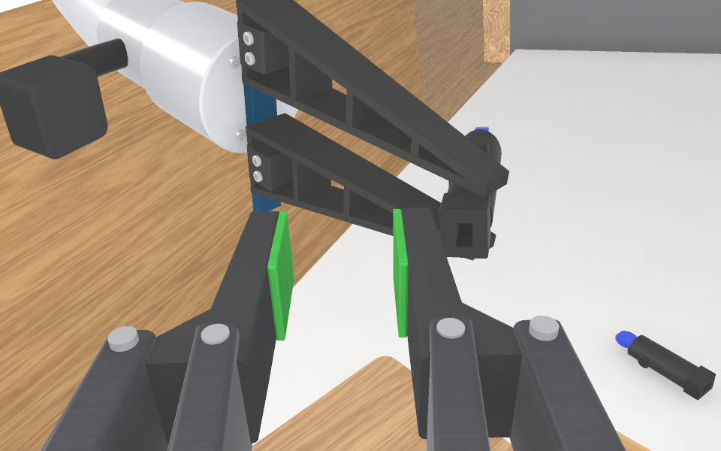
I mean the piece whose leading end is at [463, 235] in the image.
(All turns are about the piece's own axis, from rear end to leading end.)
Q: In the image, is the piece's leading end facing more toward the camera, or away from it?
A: toward
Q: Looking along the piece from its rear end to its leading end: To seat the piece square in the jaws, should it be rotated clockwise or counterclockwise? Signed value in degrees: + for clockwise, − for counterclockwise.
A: -10
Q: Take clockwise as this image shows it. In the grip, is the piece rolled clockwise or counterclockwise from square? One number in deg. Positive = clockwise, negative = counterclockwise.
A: -10
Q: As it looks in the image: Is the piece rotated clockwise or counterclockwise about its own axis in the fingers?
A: counterclockwise
